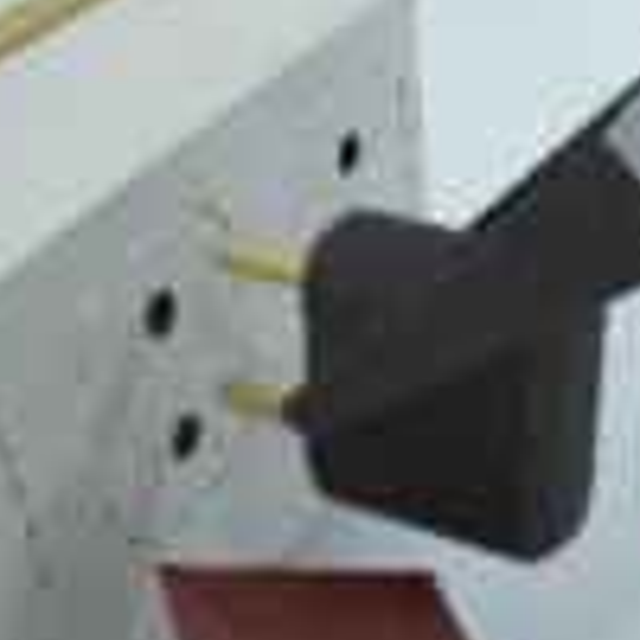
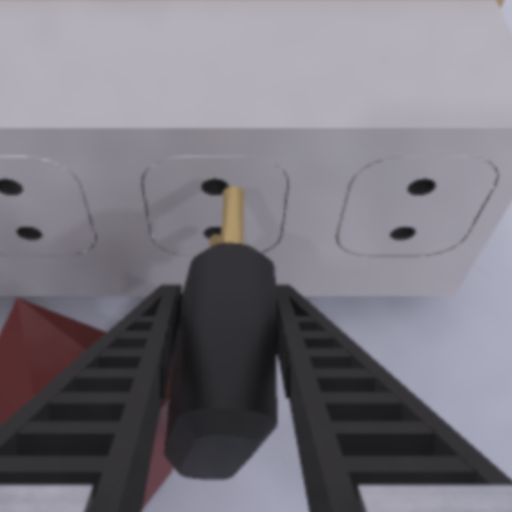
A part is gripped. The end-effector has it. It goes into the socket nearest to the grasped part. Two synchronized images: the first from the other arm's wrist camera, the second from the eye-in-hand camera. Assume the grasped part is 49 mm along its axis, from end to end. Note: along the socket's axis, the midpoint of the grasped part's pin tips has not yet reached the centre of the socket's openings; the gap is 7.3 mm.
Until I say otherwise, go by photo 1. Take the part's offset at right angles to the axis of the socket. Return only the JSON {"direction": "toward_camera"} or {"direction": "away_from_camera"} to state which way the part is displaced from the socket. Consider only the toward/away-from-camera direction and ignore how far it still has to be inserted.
{"direction": "toward_camera"}

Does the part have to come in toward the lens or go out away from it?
out

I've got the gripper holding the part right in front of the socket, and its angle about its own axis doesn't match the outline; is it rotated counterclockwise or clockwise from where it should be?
It's rotated 10° clockwise from where it should be.

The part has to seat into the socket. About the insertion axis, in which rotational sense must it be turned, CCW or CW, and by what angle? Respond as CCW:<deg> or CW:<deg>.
CCW:10

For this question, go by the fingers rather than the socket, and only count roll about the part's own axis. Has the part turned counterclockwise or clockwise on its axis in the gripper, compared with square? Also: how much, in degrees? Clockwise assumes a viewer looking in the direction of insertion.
10 degrees clockwise

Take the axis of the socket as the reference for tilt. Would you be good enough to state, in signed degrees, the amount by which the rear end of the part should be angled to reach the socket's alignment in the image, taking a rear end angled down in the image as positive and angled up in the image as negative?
-2°

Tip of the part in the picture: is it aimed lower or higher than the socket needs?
higher

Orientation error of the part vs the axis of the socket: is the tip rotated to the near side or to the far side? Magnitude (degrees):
1 degree to the far side

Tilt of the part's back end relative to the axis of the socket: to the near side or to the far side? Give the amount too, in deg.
1 degree to the near side
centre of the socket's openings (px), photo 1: (173, 378)
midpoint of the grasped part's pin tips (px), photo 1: (220, 321)
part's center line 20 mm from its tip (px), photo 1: (356, 360)
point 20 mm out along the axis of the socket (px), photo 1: (305, 413)
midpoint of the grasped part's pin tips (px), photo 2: (226, 215)
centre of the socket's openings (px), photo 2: (215, 211)
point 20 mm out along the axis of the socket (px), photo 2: (214, 288)
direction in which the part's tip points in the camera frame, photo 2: [0.04, -0.77, 0.63]
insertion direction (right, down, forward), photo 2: [0.00, -0.77, 0.64]
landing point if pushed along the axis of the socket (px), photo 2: (226, 189)
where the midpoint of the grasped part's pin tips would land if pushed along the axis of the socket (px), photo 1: (173, 309)
